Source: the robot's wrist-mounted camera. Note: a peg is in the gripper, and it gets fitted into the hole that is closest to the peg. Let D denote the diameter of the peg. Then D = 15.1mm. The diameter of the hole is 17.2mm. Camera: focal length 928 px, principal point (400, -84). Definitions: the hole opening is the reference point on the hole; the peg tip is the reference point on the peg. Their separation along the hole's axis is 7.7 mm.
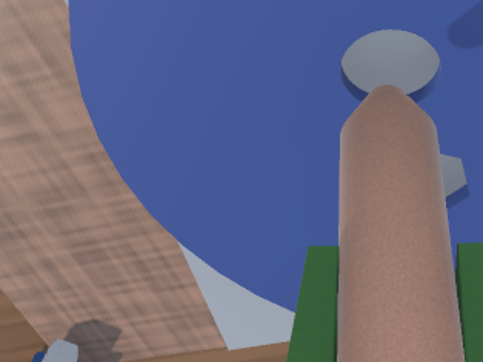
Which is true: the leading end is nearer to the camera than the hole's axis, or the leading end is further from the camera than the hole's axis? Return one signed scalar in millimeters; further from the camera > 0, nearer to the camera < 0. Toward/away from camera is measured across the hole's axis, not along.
-0.1
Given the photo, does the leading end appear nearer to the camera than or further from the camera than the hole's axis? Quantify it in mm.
nearer, 0.1 mm
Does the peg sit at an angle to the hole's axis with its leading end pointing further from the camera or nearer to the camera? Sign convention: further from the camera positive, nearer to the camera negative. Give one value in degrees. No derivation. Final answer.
1
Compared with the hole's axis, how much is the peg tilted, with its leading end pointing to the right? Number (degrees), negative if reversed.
-1
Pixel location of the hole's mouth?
(390, 70)
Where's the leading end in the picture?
(386, 100)
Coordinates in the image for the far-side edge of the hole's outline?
(391, 108)
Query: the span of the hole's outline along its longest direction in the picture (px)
101 px
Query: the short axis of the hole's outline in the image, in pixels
79 px
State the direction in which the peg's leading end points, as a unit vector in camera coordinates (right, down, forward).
[-0.05, -0.49, 0.87]
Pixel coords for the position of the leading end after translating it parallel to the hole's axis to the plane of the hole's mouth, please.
(386, 69)
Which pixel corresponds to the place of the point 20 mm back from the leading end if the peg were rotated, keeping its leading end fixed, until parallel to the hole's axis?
(388, 193)
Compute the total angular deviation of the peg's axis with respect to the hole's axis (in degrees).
2 degrees
